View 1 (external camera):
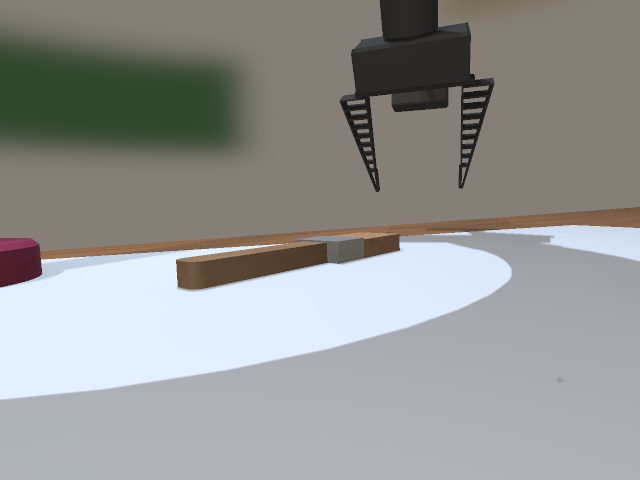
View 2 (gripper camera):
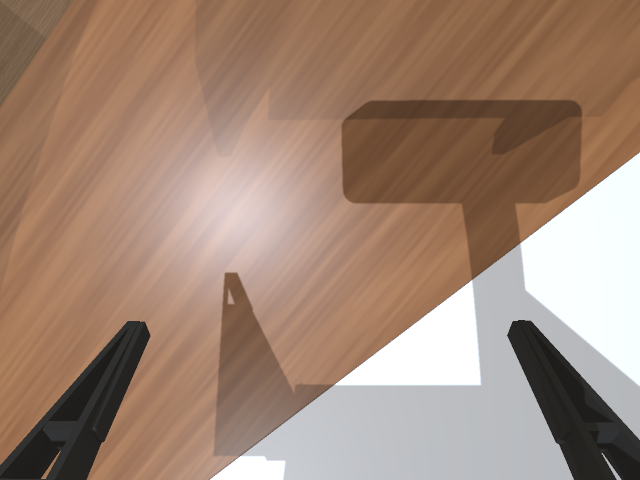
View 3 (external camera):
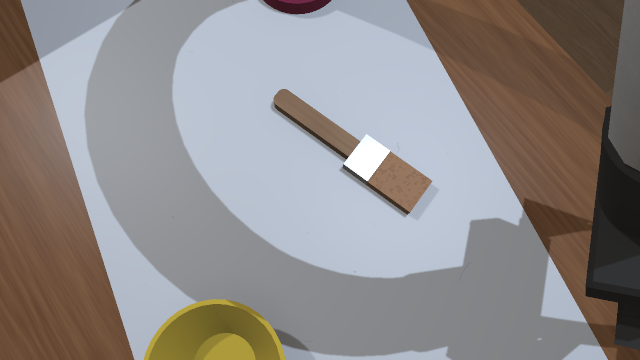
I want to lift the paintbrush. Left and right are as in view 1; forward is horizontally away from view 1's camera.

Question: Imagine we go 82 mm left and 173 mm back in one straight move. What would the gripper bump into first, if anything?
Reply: Nothing
